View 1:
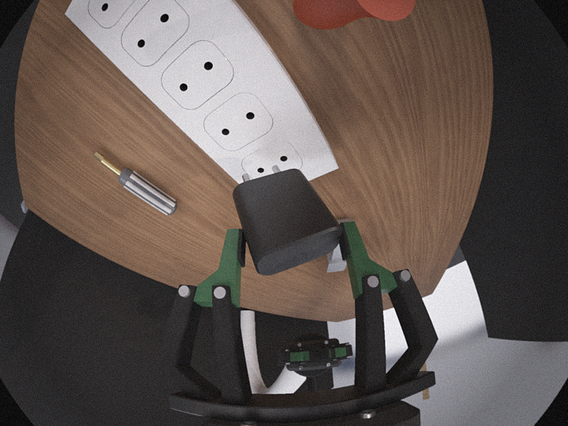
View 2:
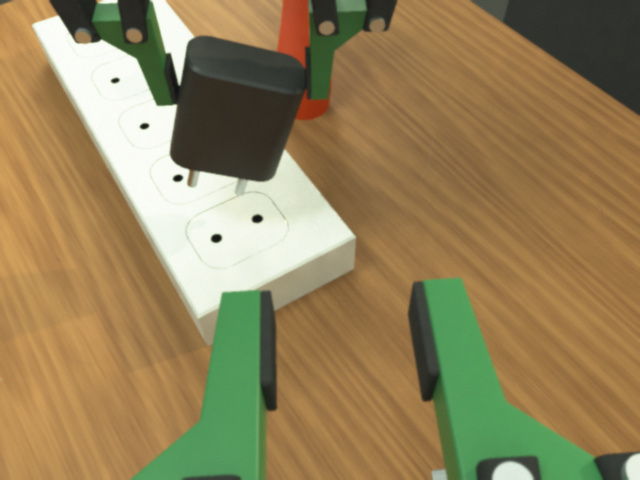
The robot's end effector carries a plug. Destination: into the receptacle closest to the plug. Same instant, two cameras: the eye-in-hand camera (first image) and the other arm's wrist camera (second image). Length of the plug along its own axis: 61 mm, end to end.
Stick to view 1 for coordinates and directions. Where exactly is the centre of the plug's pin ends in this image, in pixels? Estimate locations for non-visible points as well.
(260, 171)
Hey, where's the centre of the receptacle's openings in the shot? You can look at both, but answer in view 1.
(272, 164)
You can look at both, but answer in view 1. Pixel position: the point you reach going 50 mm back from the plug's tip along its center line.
(291, 234)
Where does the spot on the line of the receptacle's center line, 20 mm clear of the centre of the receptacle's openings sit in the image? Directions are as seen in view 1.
(272, 184)
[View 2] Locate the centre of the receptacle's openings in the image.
(237, 228)
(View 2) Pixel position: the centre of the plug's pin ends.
(215, 188)
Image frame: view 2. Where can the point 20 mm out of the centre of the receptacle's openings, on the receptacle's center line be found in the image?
(231, 197)
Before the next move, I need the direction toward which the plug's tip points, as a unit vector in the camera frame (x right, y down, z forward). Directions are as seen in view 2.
[-0.30, 0.60, 0.74]
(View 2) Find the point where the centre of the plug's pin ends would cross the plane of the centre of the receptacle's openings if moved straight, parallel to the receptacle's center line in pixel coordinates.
(221, 213)
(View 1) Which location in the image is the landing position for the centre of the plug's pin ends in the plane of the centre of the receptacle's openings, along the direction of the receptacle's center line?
(260, 155)
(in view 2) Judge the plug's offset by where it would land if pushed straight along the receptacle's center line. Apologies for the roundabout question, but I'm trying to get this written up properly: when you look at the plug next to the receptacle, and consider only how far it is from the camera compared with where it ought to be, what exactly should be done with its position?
Move it closer to the camera
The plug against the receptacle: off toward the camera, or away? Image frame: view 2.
away
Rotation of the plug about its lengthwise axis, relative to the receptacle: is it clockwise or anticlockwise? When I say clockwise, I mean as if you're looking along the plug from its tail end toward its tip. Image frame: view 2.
clockwise
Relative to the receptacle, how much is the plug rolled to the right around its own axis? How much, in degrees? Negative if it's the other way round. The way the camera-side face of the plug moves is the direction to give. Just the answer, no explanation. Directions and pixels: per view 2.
-29
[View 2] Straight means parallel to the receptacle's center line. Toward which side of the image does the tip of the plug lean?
Left
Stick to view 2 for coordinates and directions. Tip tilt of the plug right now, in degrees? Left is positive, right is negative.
+18°
